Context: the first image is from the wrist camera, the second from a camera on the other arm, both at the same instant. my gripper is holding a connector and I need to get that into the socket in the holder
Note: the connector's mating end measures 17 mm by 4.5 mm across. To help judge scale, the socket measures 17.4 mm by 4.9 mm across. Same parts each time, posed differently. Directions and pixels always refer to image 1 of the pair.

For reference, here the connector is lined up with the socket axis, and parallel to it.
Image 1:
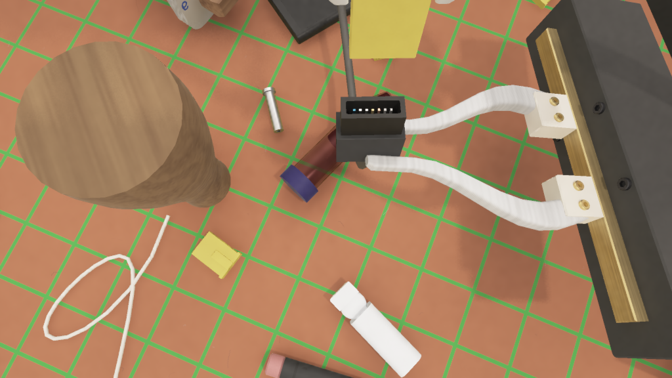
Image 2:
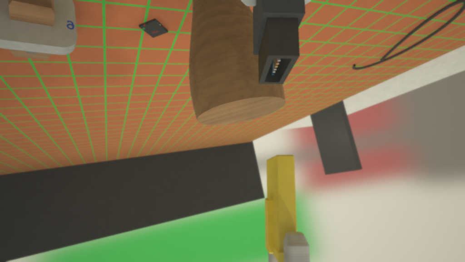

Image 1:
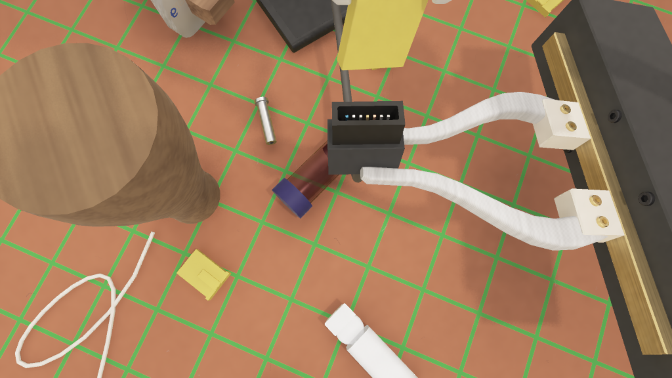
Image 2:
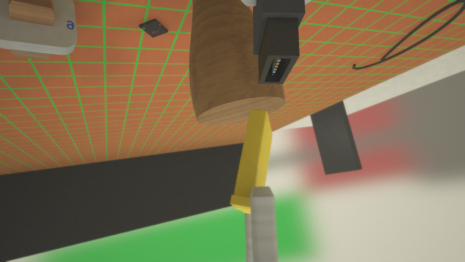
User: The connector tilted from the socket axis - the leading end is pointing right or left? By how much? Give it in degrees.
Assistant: 8° left
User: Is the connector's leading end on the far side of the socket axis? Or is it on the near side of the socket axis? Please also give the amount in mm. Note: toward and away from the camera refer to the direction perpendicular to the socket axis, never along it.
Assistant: 4.2 mm to the far side
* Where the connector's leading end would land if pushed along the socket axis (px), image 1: (366, 100)
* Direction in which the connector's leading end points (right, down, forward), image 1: [-0.17, 0.57, 0.81]
